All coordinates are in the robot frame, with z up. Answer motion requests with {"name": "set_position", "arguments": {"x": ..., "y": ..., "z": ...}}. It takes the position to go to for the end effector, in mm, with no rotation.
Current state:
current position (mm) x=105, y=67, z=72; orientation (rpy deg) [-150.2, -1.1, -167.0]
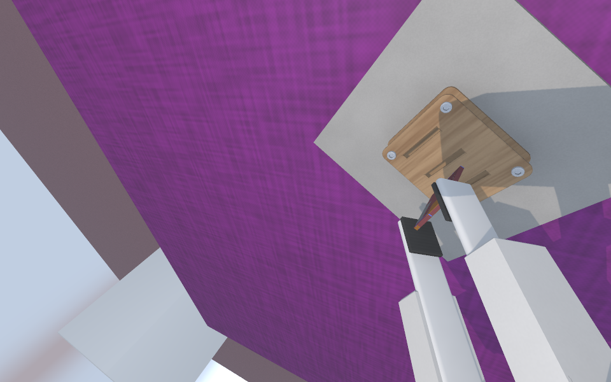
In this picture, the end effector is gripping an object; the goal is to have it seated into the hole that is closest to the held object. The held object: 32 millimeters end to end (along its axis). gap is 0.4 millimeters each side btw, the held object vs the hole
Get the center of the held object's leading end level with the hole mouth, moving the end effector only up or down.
{"name": "set_position", "arguments": {"x": 105, "y": 67, "z": 61}}
